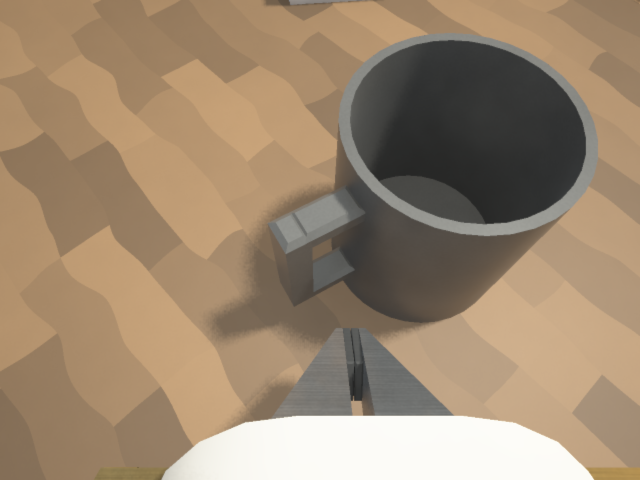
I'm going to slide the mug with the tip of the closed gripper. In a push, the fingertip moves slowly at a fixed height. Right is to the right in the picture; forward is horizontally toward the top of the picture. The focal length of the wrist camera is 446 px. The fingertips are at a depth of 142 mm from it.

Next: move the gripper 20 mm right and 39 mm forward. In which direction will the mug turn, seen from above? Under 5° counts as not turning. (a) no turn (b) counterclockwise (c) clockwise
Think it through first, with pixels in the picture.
The push goes from [349, 345] to [403, 236].
In the picture, it goes mostly up.
The center of mass is at [417, 210]. Projected to the push's height, it's at [424, 193].
The push's line passes through the center of mass.
Pushing up, through the center of mass, slides it with almost no turn.
Answer: a

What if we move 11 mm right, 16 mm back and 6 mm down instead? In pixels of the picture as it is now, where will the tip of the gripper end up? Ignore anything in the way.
[383, 401]

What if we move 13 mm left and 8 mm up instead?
[308, 339]

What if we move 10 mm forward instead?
[349, 316]

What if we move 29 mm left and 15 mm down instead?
[265, 355]

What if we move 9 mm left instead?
[323, 345]

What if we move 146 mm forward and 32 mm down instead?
[337, 82]

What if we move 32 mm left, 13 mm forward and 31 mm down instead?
[262, 330]

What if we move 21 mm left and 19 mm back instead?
[280, 410]
